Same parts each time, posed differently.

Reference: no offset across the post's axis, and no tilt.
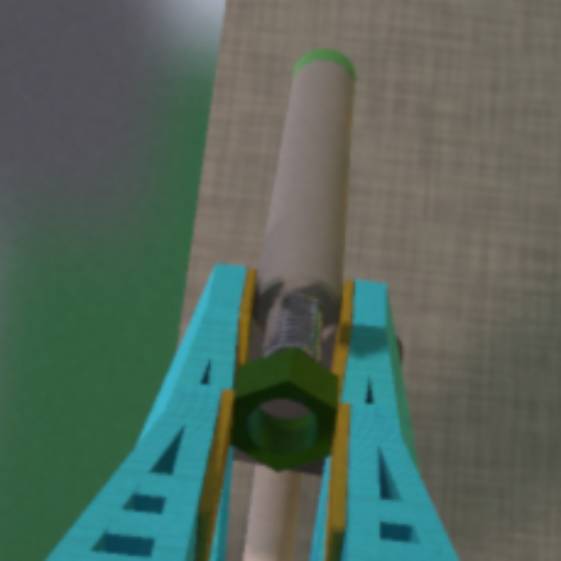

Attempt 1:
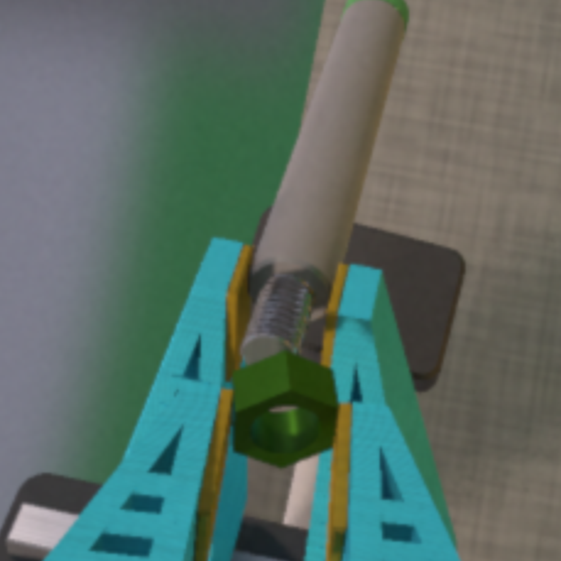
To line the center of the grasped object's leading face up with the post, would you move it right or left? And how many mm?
Left, 2.8 mm
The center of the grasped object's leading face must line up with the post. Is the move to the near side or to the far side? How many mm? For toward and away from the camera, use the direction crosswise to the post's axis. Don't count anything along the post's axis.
Far side, 1.9 mm

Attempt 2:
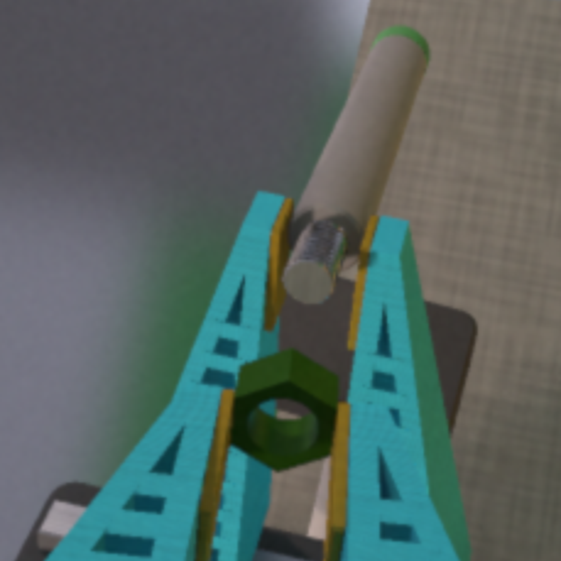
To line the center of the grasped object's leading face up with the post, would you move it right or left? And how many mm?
Left, 2.8 mm

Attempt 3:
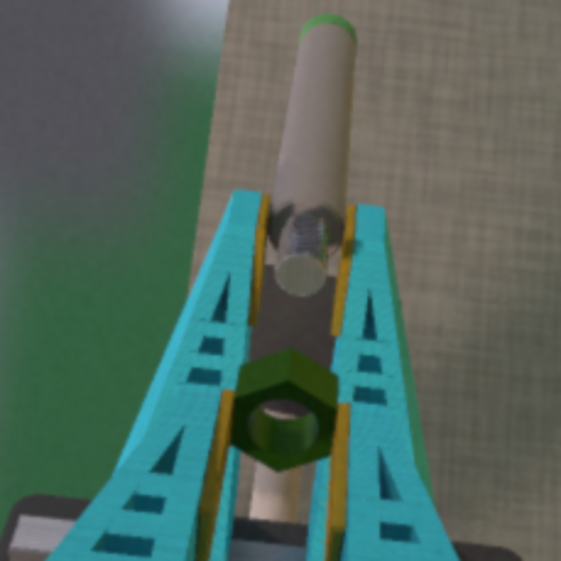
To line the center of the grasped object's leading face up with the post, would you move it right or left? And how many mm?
Left, 0.1 mm
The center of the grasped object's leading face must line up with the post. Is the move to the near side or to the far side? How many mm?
Far side, 1.4 mm
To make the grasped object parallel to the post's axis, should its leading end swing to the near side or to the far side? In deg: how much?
0.0°

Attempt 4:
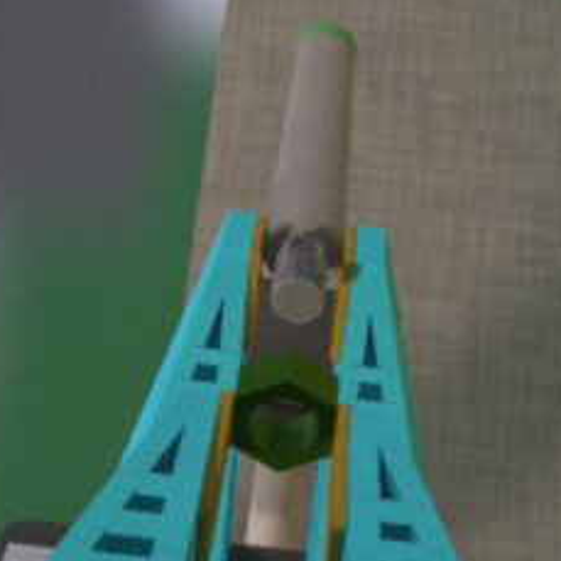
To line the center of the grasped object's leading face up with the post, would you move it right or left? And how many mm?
0.0 mm
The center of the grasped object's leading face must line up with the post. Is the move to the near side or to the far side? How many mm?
Far side, 0.3 mm
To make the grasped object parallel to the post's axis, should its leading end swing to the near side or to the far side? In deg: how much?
0.0°

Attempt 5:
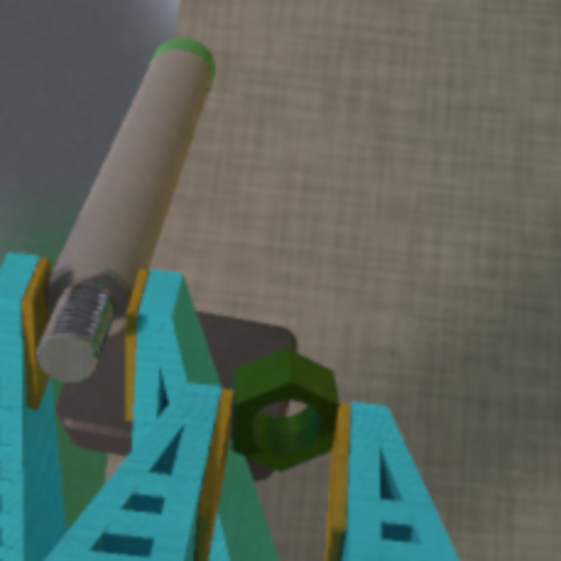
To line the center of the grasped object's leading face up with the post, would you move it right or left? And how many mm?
Left, 27.8 mm

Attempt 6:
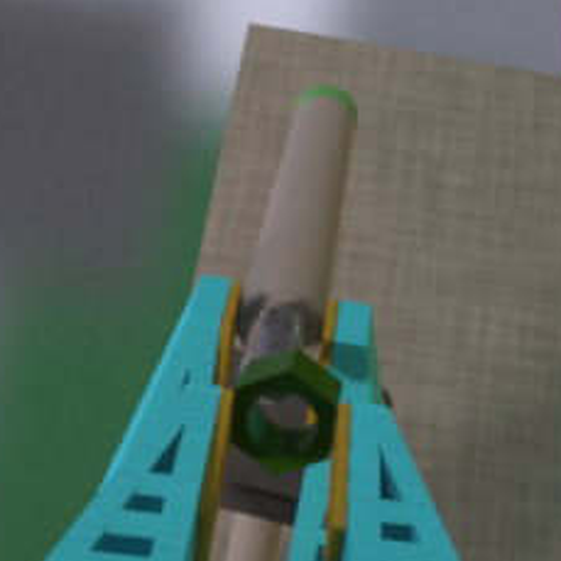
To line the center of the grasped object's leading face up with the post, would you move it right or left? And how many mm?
Left, 3.4 mm
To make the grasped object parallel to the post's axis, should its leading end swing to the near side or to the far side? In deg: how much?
Near side, 6.6°

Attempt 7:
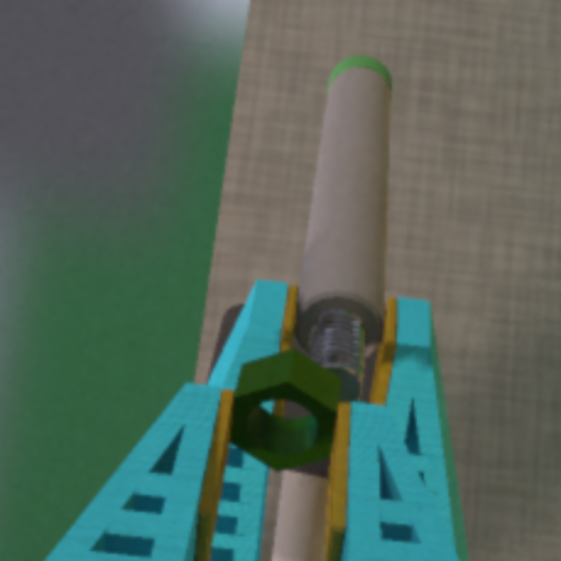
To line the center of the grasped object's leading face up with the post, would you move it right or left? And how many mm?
Right, 5.7 mm
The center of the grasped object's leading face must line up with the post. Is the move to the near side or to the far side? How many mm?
Far side, 0.4 mm
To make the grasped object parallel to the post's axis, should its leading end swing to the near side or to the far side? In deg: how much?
Far side, 0.9°
